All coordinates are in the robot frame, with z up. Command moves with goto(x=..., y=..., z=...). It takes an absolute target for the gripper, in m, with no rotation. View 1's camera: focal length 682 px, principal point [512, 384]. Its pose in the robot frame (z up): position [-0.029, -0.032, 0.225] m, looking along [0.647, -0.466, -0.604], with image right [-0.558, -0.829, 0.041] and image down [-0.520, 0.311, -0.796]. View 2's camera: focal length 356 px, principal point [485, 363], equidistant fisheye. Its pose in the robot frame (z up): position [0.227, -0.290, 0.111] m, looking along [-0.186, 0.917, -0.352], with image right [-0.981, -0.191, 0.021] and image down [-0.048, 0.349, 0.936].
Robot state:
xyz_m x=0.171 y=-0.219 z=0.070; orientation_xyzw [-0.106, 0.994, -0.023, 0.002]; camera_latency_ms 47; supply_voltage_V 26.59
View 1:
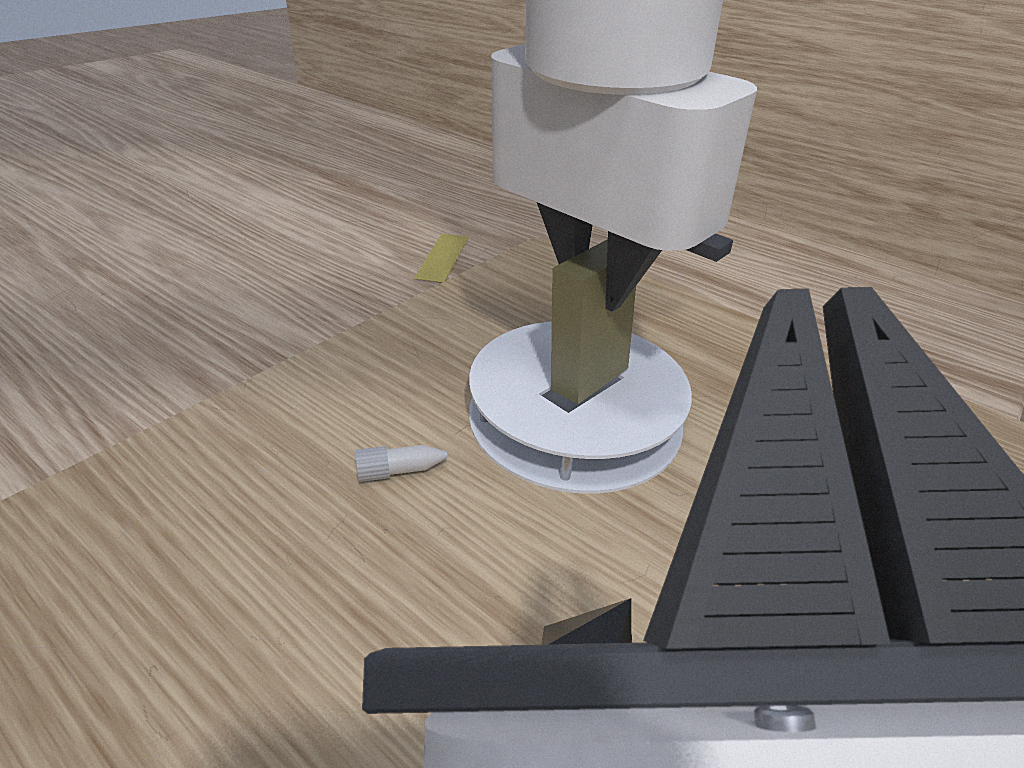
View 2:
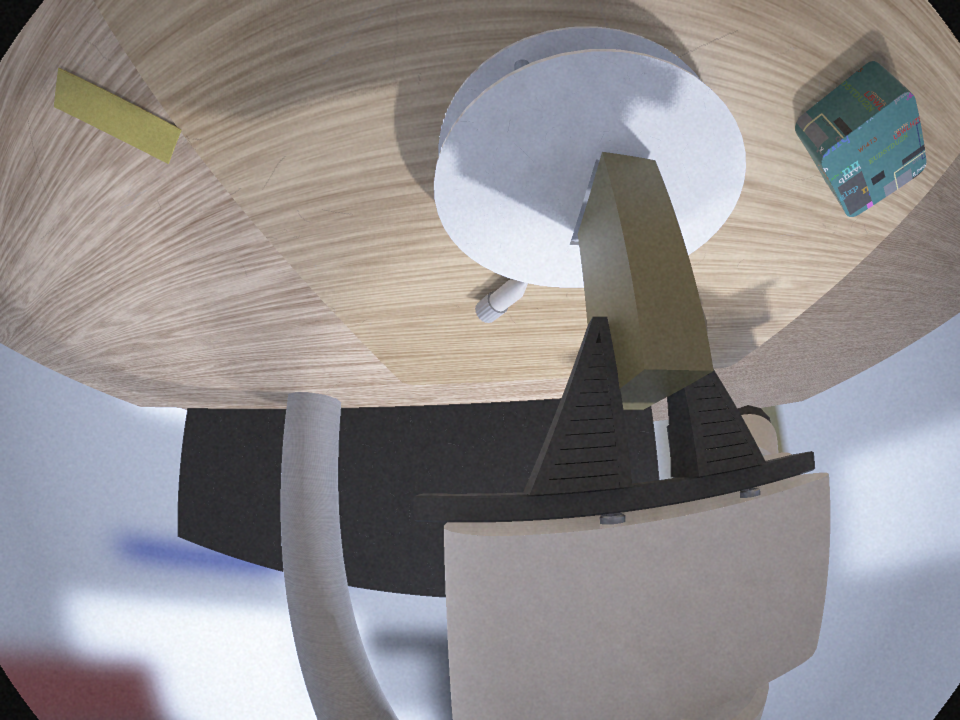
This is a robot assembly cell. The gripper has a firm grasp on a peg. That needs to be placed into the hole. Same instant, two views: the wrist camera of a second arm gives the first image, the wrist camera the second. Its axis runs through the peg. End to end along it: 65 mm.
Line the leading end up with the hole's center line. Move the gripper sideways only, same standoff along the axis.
goto(x=0.170, y=-0.213, z=0.070)
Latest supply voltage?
26.59 V
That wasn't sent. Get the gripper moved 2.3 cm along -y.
goto(x=0.171, y=-0.242, z=0.070)
